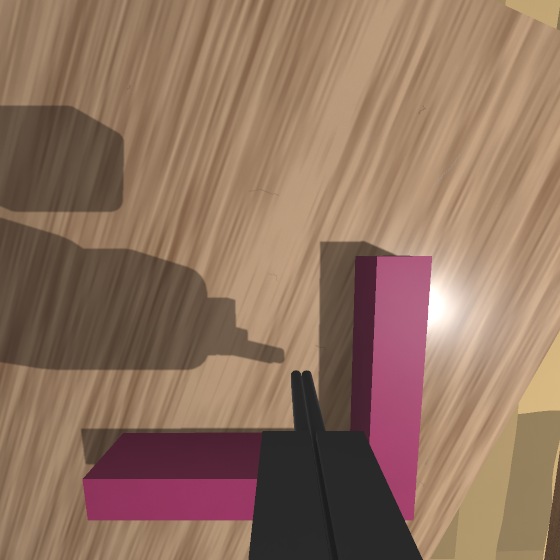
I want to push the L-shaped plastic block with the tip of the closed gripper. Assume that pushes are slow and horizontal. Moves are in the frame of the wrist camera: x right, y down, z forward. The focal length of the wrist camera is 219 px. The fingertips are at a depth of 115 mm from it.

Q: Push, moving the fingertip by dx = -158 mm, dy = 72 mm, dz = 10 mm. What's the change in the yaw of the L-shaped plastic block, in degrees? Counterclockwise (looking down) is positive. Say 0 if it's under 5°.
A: 0

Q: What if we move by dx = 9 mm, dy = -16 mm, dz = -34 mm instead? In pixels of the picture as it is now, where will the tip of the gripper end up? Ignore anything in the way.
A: (333, 374)

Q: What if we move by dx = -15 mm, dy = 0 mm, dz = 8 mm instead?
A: (272, 371)

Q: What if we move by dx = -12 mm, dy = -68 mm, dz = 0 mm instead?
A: (277, 248)
